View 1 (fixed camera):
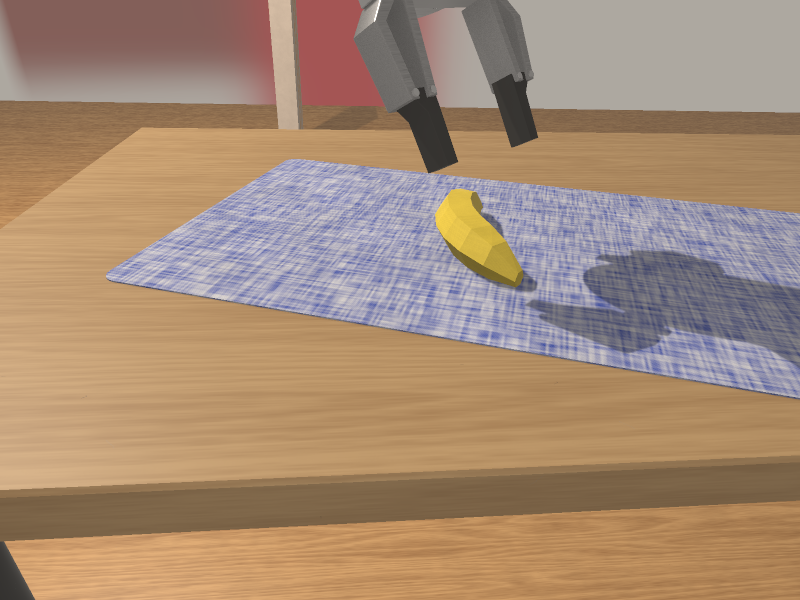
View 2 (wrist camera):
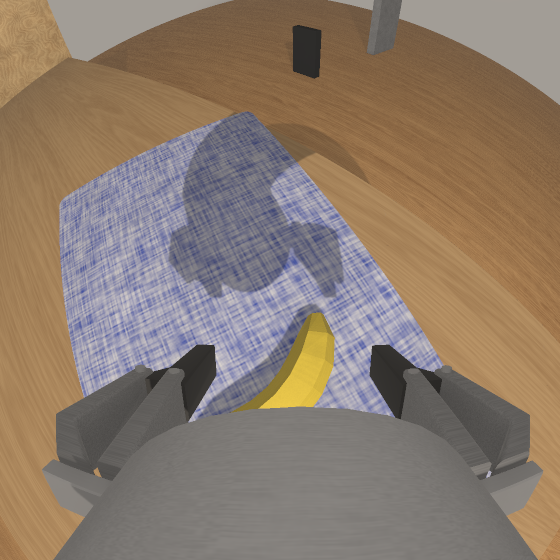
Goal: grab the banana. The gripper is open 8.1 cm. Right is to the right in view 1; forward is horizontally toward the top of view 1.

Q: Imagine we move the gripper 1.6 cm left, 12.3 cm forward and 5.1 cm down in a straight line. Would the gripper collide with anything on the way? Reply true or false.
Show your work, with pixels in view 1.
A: Path of the gripper's tip: [487, 154] to [443, 172]
Height above the table: 7.3 cm to 2.2 cm
Nothing is in the way.
Answer: false
